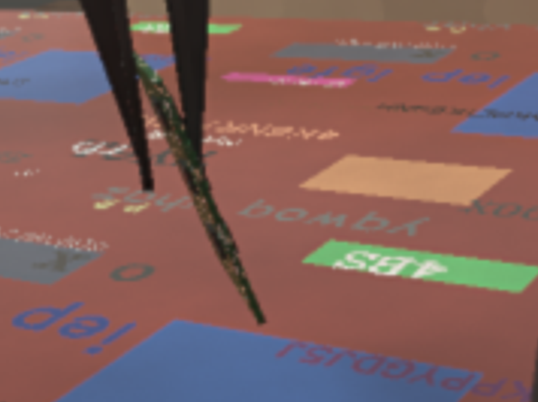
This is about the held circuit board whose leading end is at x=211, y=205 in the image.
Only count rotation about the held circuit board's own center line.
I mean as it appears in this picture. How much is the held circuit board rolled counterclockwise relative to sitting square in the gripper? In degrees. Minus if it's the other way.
15

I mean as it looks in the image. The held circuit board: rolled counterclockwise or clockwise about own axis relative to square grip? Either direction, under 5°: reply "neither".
counterclockwise

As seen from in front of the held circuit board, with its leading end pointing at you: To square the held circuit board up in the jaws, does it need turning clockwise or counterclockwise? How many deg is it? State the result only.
15° clockwise
